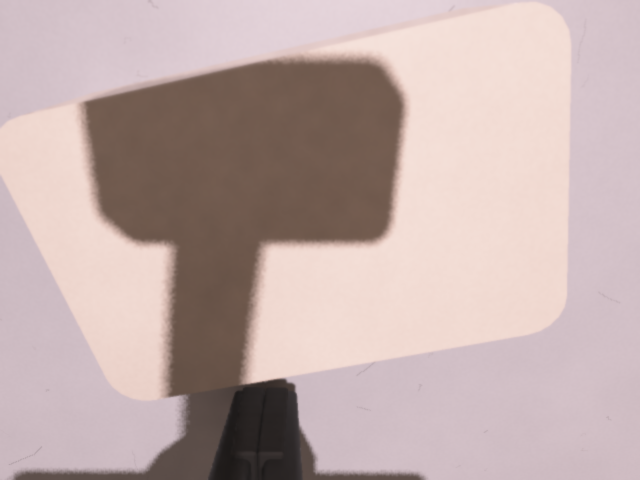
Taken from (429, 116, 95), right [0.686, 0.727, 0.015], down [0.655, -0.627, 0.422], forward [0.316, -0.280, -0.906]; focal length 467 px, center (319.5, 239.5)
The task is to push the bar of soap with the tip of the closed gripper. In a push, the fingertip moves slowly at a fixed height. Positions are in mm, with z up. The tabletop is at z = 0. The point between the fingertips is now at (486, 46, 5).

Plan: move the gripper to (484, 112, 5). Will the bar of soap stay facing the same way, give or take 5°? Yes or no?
No
